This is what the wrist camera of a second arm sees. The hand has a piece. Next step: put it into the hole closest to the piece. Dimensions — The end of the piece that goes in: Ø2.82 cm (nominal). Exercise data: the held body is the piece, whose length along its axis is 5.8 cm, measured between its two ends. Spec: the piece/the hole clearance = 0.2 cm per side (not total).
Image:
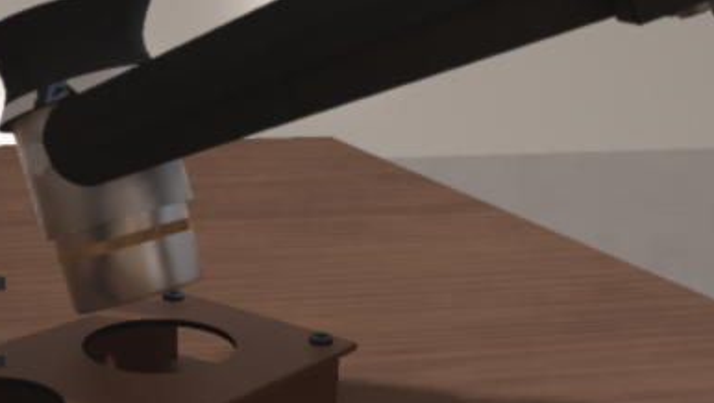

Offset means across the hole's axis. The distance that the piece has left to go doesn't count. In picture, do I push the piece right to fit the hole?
Yes
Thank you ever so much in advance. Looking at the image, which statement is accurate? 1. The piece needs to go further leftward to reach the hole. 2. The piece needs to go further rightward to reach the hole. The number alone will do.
2
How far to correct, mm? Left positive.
-3.8 mm
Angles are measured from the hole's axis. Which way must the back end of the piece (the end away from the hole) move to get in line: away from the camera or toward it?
Toward it
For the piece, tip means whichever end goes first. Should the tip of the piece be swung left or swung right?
It should be swung left.
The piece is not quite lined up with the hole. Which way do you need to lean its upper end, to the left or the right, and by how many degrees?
To the right, 16°
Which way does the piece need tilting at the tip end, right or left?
Left
